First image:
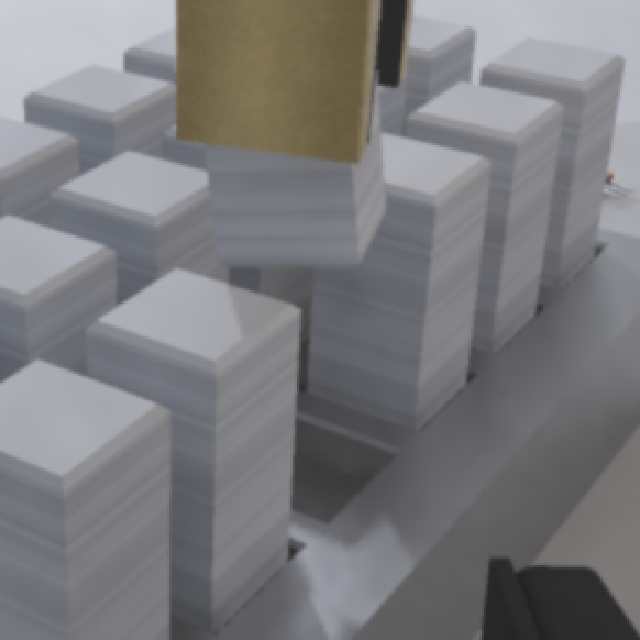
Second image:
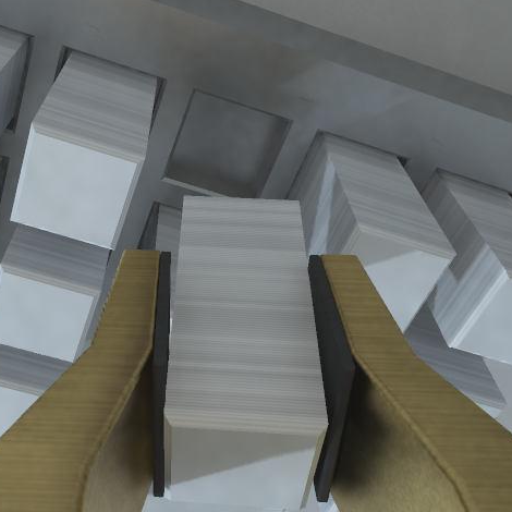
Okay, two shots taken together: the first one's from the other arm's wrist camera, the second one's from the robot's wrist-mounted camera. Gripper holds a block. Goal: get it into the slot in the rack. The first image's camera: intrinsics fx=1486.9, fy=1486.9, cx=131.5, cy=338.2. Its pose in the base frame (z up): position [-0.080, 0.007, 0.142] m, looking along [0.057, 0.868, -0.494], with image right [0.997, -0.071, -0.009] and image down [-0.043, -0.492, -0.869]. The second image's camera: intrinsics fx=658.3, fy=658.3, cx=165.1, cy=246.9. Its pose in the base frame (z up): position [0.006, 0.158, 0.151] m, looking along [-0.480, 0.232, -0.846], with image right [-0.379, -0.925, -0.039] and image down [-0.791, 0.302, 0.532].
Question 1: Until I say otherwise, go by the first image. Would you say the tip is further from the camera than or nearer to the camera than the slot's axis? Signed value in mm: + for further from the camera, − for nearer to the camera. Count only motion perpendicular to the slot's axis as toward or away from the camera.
-0.5
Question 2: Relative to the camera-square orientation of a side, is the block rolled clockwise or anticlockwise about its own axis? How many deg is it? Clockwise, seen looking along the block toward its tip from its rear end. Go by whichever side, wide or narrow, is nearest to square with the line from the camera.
clockwise, 15°
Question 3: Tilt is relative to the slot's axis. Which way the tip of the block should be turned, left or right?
It should be turned to the left.
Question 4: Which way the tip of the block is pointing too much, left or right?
It points too much to the right.
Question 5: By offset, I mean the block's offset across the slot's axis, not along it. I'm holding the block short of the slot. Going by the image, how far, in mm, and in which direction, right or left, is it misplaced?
0.7 mm, left
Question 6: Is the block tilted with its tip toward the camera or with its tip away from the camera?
It's tilted 4° with its tip toward the camera.
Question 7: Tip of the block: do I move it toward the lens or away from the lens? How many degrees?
Away from the lens, 4°
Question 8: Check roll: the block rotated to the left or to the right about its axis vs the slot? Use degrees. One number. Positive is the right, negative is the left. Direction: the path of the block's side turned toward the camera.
17
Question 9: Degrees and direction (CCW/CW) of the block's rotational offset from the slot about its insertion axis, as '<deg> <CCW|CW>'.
17 CCW
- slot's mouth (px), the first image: [298, 459]
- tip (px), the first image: [305, 242]
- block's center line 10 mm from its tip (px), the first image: [297, 166]
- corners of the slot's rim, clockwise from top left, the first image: [198, 469], [273, 406], [396, 449], [325, 519]
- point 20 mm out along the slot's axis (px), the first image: [305, 330]
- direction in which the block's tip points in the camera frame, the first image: [0.14, 0.90, 0.42]
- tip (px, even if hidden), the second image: [237, 238]
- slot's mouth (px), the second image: [225, 151]
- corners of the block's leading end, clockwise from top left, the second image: [190, 197], [291, 201], [280, 275], [187, 271]
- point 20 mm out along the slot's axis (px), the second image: [229, 197]
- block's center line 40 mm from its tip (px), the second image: [239, 462]
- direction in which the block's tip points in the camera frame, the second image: [0.08, -0.65, 0.76]
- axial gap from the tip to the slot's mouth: 32.7 mm
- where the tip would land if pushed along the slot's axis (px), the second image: [228, 154]
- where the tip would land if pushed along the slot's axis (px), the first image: [293, 461]
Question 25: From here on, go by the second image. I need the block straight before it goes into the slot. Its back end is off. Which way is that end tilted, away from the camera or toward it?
Away from the camera.
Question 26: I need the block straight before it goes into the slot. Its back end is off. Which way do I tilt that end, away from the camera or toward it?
Toward the camera.
